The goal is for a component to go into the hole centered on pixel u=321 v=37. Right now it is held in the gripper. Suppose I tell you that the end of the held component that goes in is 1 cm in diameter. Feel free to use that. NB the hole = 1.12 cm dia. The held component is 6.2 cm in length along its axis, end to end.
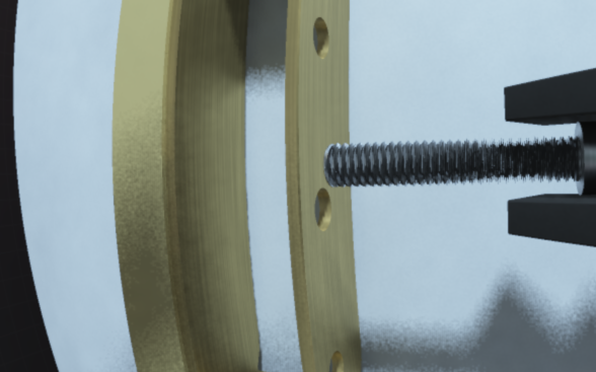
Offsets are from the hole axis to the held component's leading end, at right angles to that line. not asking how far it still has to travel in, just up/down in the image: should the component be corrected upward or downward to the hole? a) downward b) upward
b
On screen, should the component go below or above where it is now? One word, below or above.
above
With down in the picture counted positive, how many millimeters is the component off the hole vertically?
31.1 mm
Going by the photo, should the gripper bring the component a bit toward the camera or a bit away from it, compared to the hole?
A bit away from the camera, 19.4 mm.
